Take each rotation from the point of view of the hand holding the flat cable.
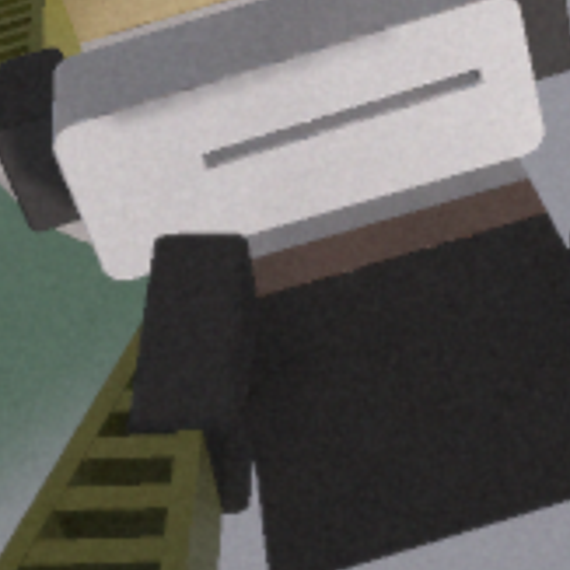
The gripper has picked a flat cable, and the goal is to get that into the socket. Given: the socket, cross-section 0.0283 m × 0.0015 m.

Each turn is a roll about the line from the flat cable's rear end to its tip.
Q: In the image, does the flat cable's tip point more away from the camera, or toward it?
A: Away

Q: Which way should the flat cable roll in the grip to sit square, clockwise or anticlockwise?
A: Clockwise

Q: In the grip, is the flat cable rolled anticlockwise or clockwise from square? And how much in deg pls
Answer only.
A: Anticlockwise, 11.2°
